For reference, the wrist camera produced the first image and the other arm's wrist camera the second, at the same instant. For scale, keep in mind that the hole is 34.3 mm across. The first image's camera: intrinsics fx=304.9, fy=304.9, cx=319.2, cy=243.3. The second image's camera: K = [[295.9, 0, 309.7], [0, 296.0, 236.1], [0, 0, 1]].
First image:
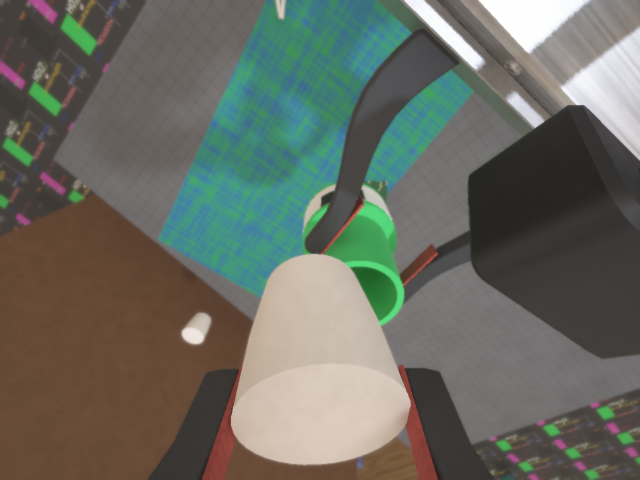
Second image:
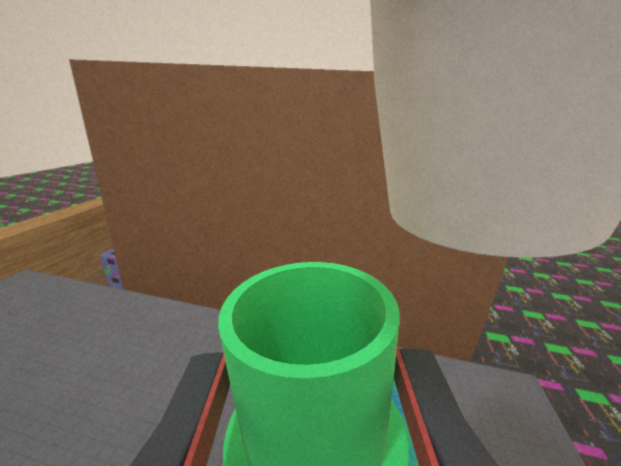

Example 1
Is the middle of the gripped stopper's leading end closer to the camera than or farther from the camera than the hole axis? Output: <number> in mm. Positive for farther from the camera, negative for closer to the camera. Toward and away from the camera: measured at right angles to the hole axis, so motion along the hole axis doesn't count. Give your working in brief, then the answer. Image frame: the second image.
The second image: leading end at x=485, y=209, hole at x=308, y=304
The first image: leading end at x=312, y=292, hole at x=356, y=298
Let g be the gap along the axis, d the offset away from the second image's camera, and s the offset to the right in the second image
s ≈ 30.8 mm
In the second image it looks 13.0 mm out along the axis: 0.8 g + 0.57 d - 0.17 s = 13.0
In the first image it looks -13.4 mm across the axis (right is positive): -0.84 d - 0.54 s = -13.4
Solving: g = 25.5 mm, d = -3.8 mm
Final answer: -3.8

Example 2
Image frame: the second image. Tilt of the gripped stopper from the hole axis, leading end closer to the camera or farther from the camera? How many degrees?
farther, 4°

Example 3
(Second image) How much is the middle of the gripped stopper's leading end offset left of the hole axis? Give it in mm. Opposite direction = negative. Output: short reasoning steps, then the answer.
Leading end at x=485, y=209, hole at x=308, y=304
Gap along the axis ≈ 25.3 mm
Pushed straight in, it lands at x=459, y=334
Its miss has a component of 151.4 px right
Scale that way ≈ 4.91 px/mm
Offset = 151.4 / 4.91 = 30.8 mm
Final answer: -30.8
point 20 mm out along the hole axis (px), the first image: x=361, y=335
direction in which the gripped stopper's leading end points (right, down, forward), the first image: [-0.07, -0.52, 0.85]
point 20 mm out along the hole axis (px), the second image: x=304, y=222
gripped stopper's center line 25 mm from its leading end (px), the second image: x=519, y=15
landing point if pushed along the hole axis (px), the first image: x=314, y=248
